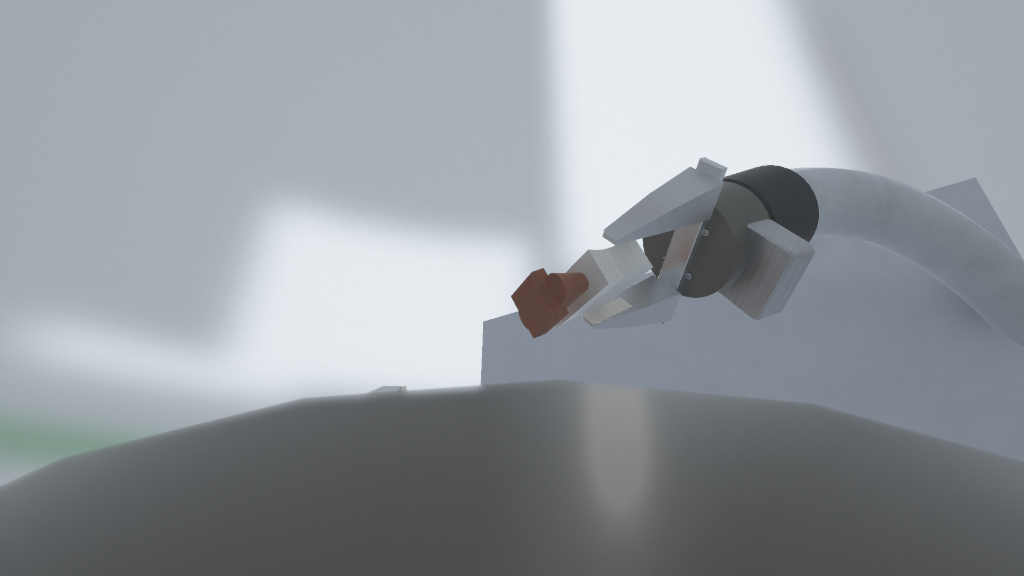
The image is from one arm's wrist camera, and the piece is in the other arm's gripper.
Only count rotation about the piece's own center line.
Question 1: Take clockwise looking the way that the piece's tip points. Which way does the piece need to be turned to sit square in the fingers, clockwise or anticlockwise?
Clockwise
